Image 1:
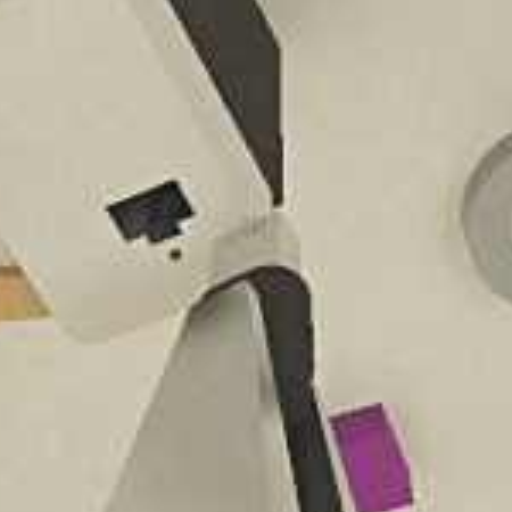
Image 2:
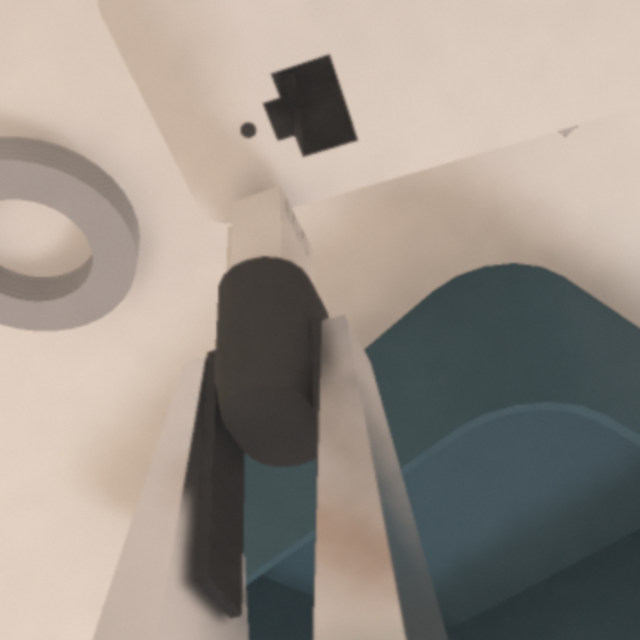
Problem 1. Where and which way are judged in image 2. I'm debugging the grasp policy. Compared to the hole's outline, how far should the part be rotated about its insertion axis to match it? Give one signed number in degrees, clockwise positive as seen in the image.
4°

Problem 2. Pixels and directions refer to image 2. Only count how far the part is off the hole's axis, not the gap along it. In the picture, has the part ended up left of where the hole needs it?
Yes

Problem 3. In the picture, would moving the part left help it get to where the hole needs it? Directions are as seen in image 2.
No

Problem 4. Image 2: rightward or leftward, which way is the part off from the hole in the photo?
leftward

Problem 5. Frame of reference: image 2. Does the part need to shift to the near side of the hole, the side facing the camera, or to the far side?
near

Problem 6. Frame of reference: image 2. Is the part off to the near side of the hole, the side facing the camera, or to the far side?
far

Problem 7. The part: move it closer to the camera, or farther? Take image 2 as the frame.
Closer
